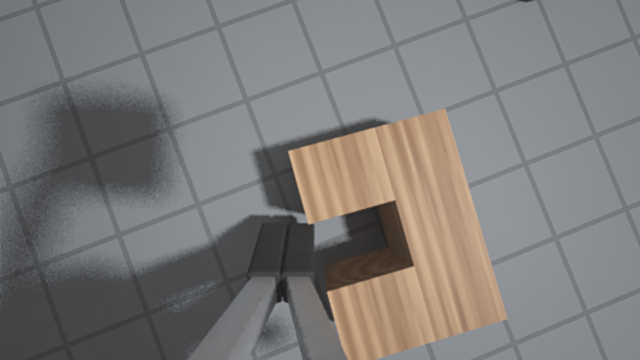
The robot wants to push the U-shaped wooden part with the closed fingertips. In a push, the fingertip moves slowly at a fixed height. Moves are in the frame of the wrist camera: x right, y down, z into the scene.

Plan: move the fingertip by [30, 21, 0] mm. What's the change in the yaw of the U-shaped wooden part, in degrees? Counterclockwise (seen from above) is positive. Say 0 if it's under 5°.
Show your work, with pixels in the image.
The push goes from [288, 236] to [361, 288].
In the image, it goes mostly right.
The center of mass is at [392, 226]. Projected to the push's height, it's at [387, 224].
The push's line passes below the center of mass.
Pushing right, below the center of mass, turns it counterclockwise.
Answer: 32

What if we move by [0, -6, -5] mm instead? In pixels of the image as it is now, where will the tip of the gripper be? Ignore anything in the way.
[287, 224]

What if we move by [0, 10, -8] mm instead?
[286, 267]

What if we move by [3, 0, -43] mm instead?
[278, 278]
